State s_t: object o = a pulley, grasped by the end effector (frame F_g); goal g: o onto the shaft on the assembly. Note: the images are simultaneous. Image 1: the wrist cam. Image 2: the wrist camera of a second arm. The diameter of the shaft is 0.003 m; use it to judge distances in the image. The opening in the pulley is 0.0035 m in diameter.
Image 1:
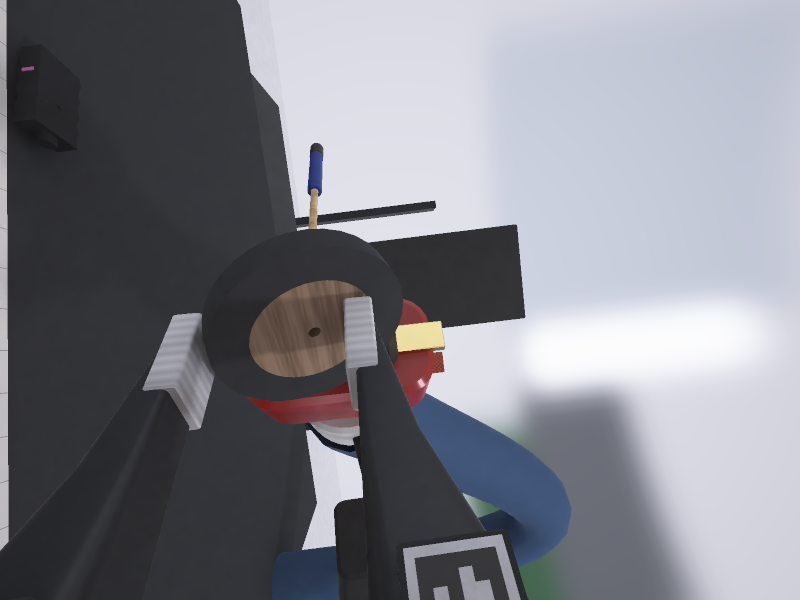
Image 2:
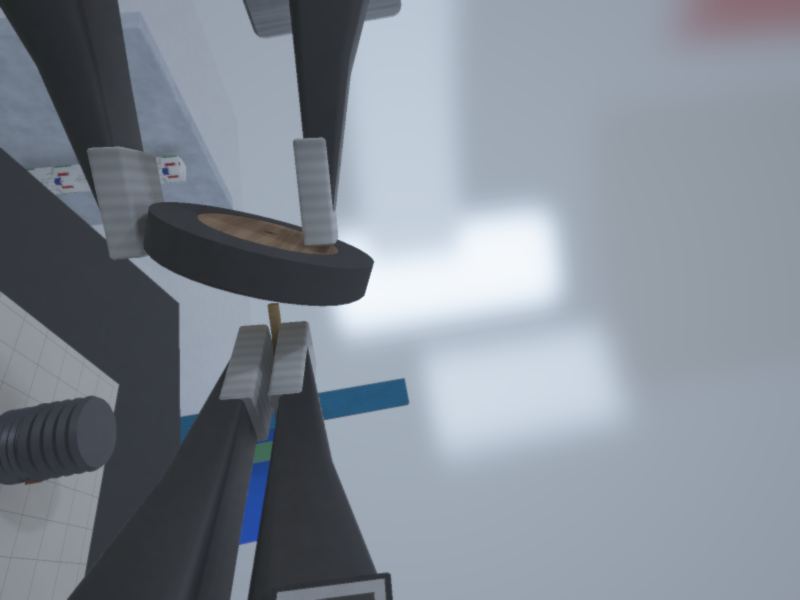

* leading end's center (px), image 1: (304, 310)
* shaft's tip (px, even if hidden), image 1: (309, 288)
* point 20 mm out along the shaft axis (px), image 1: (306, 335)
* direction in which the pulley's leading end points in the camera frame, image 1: [-0.45, -0.60, 0.66]
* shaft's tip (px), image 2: (273, 304)
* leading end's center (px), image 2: (263, 267)
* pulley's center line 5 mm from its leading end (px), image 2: (267, 249)
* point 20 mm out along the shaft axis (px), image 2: (262, 229)
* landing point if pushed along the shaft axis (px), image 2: (268, 304)
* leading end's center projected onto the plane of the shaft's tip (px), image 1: (305, 288)
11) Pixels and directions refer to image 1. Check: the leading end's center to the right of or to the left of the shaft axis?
left
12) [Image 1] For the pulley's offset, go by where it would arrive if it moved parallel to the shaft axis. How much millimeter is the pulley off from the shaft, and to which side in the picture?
1.1 mm to the left
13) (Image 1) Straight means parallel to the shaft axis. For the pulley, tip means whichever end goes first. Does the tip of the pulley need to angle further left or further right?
Further right
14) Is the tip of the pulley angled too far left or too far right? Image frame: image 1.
Too far left
